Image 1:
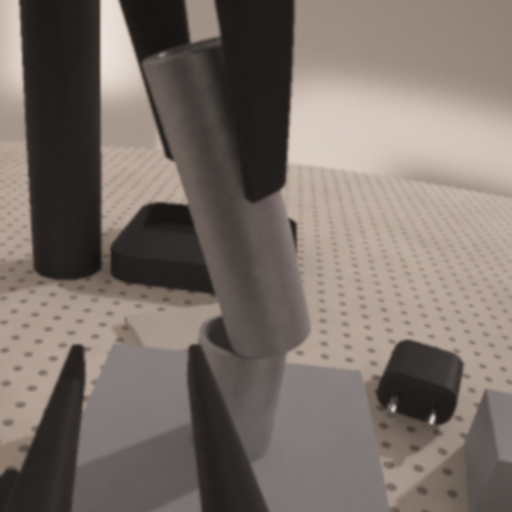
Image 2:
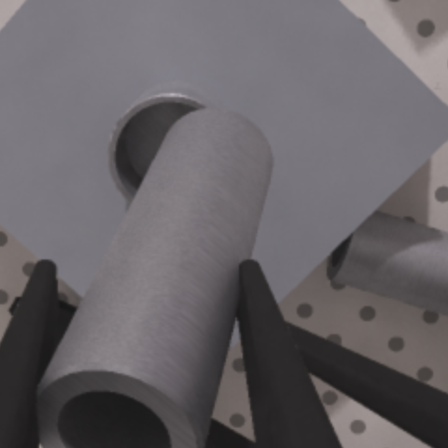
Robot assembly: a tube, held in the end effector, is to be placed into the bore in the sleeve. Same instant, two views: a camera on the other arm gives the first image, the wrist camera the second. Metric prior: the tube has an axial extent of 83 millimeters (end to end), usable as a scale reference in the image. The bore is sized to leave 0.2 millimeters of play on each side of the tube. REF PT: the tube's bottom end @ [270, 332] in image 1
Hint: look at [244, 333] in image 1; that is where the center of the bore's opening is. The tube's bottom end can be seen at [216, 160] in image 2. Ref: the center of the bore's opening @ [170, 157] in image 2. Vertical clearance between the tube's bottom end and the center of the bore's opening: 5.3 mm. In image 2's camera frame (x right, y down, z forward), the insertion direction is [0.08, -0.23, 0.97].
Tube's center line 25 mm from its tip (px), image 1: [251, 257]
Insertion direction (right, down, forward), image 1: [-0.02, 0.88, 0.48]
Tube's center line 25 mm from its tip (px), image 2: [194, 218]
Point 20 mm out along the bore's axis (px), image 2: [164, 174]
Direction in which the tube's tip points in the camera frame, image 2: [0.23, -0.50, 0.83]
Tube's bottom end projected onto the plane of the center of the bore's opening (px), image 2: [216, 156]
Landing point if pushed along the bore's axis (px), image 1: [268, 348]
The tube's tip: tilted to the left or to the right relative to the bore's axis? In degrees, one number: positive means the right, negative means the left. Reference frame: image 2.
+9
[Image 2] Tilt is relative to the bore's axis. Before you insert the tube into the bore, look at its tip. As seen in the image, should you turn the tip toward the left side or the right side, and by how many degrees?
The left side, 9 degrees
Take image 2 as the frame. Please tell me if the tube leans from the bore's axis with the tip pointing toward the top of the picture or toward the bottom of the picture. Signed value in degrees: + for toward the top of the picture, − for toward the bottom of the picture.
+17
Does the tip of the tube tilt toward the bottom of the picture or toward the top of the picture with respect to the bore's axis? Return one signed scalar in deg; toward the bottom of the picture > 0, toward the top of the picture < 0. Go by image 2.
-17
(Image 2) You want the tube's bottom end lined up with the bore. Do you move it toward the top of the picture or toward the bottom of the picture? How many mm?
0.4 mm down
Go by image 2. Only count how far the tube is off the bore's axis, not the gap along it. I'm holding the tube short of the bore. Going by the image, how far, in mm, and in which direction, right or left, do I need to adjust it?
10.3 mm, left
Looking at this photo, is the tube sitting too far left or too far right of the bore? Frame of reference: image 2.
It's sitting too far right.
